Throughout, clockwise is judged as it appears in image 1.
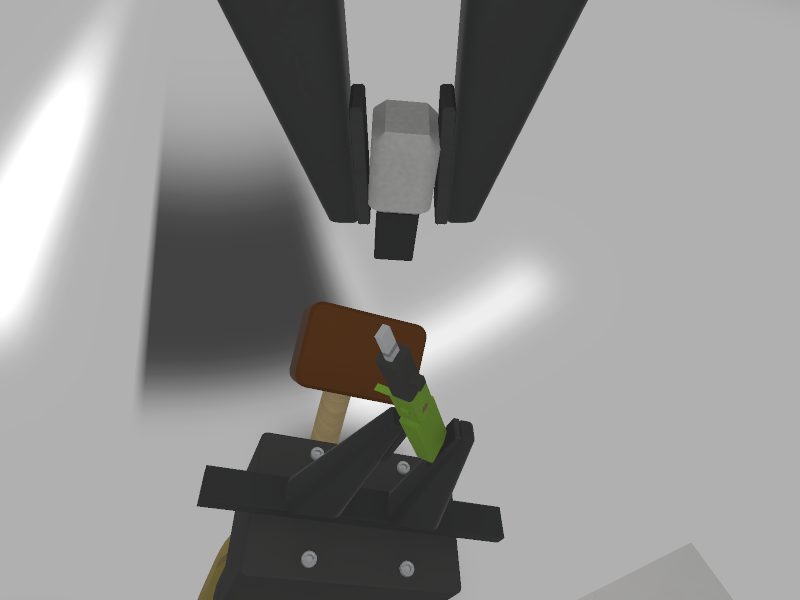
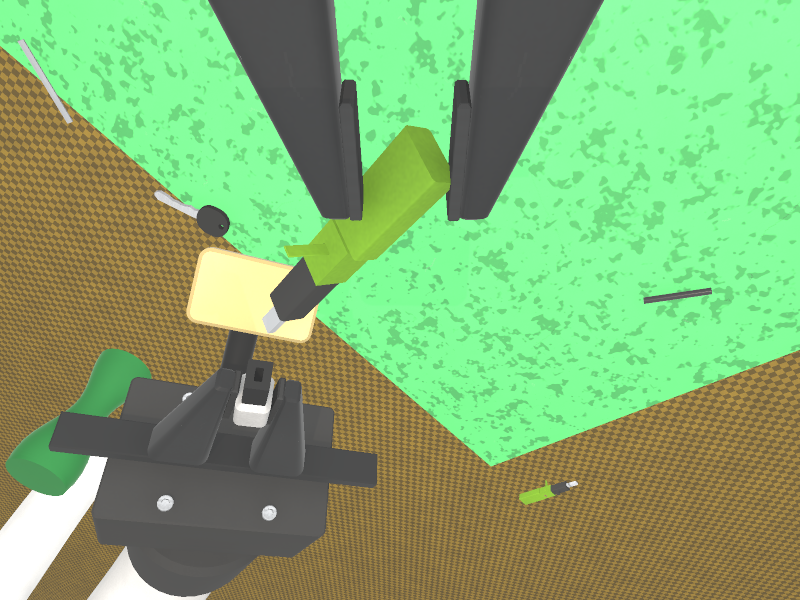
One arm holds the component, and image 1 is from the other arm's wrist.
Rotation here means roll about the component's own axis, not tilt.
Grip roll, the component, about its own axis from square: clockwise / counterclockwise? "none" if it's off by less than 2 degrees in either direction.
Clockwise
